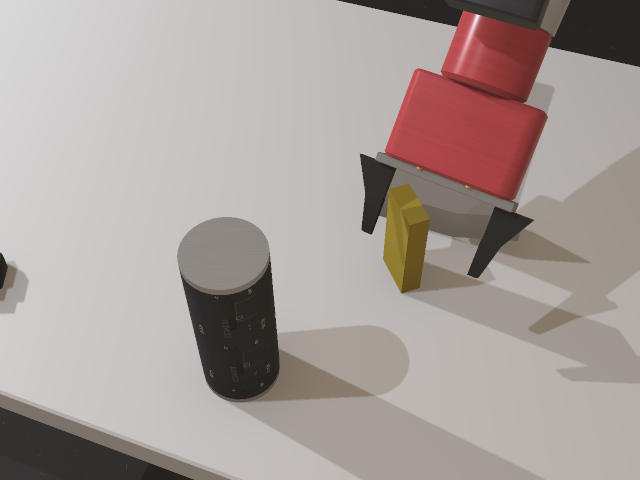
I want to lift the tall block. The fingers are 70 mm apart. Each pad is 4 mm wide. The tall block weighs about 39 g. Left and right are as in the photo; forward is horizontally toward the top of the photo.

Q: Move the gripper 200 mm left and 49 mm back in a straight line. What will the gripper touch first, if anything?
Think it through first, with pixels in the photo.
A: Path of the gripper's tip: (418, 254) to (105, 317)
Height above the table: 75 mm to 75 mm
After 128 mm, a finger hits the can at (273, 314).
Answer: The can
